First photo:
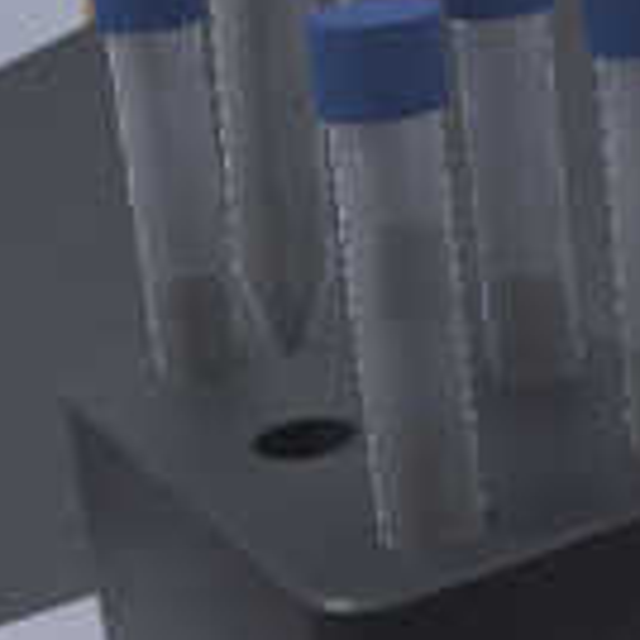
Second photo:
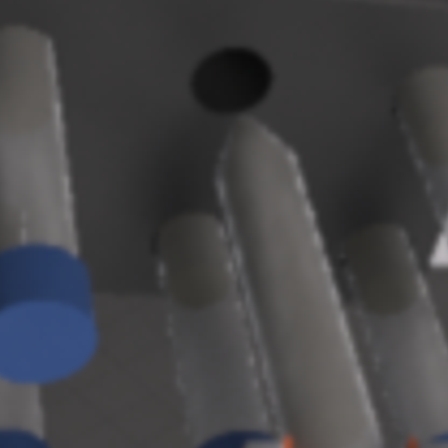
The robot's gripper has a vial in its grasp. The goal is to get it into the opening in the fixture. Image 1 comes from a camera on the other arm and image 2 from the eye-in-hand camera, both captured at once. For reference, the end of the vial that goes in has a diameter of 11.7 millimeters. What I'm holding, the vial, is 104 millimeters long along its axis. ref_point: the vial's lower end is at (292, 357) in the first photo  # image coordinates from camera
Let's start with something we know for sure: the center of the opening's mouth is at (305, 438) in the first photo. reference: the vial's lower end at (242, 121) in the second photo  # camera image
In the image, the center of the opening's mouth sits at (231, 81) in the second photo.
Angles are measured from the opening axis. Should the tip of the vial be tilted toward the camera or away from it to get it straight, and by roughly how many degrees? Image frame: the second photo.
Away from the camera, 4°
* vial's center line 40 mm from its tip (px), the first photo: (263, 30)
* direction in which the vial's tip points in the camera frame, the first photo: [0.05, 0.98, 0.21]
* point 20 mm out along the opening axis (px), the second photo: (253, 162)
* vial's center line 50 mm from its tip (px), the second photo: (315, 382)
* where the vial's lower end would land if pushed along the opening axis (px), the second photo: (231, 79)
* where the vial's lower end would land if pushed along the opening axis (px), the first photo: (303, 439)
